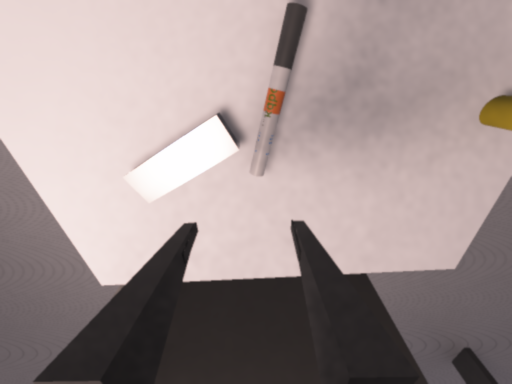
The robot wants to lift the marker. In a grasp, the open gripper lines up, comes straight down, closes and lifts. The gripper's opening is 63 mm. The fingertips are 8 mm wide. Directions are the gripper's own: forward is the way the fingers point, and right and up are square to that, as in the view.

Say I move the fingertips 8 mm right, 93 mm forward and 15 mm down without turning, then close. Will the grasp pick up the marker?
No

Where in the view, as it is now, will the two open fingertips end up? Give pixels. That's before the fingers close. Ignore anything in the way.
[228, 183] and [285, 182]

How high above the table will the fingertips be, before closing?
9 mm

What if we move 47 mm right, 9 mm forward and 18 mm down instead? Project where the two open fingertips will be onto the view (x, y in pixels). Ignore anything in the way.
[266, 236] and [350, 234]

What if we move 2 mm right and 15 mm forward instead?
[205, 212] and [290, 211]

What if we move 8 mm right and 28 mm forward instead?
[216, 203] and [295, 201]

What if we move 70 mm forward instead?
[215, 180] and [279, 178]
